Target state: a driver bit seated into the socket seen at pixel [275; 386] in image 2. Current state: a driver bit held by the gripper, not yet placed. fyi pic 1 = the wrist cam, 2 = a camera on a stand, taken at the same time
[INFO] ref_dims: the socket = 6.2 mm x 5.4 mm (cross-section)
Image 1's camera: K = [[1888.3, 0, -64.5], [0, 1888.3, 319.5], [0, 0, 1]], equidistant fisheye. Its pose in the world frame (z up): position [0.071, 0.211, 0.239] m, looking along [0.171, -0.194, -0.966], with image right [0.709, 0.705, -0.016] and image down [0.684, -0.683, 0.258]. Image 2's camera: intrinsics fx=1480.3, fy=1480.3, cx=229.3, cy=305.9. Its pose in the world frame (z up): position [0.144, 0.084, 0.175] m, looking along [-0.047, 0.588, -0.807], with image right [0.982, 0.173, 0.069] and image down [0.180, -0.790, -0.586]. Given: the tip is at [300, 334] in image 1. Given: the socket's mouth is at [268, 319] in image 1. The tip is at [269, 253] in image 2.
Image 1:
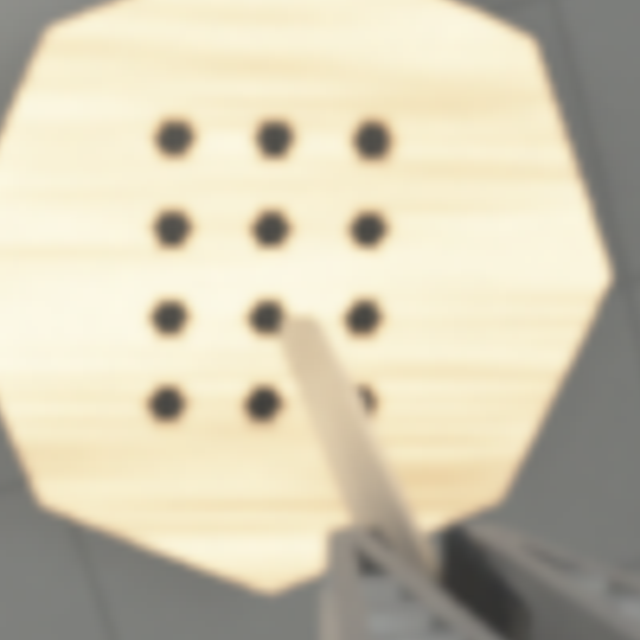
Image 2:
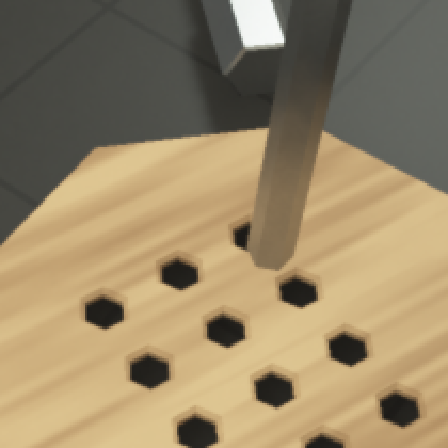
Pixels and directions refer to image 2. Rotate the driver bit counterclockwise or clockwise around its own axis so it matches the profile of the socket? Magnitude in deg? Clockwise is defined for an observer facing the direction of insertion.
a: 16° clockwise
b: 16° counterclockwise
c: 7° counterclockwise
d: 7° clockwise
a

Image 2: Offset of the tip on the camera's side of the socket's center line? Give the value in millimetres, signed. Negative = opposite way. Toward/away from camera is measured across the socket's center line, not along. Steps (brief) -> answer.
Image 2: tip at [269, 253], socket at [275, 386]
Image 1: tip at [300, 334], socket at [268, 319]
Let g be the gap along the axis, d the offset away from image 2's camera, and s the offset to the right in image 2
s ≈ -3.4 mm
In image 2 it looks 16.1 mm out along the axis: 0.55 g + 0.84 d + 0.01 s = 16.1
In image 1 it looks 2.4 mm across the axis (right is positive): 0.97 d + 0.25 s = 2.4
Solving: g = 24.2 mm, d = 3.4 mm
Final answer: -3.4

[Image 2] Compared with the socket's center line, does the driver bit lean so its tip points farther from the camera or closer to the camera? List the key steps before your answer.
Tip at [269, 253]
30 mm back along its center line: [302, 96]
If it were straight, that would be at [295, 82]
The difference has a component of 12.2 px closer to the camera
At about 6.69 px/mm, that's 12.2 / 6.69 = 1.8 mm
Its back end leans asin(1.8 / 30) = 3° that way, so its tip points farther from the camera
Final answer: Farther
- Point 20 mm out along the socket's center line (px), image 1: [294, 363]
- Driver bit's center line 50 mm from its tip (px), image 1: [381, 515]
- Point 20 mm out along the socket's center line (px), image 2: [290, 299]
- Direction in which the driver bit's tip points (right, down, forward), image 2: [-0.09, 0.53, 0.84]
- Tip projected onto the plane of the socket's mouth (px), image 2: [253, 362]
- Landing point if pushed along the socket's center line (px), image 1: [268, 283]

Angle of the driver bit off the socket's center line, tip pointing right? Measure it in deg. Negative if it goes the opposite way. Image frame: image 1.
1
